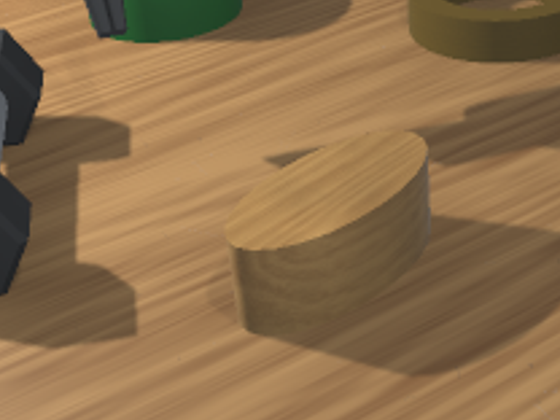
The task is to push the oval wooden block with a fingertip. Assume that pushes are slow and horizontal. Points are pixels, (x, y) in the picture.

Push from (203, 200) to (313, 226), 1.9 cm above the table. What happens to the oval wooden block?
It slides along with almost no turn.
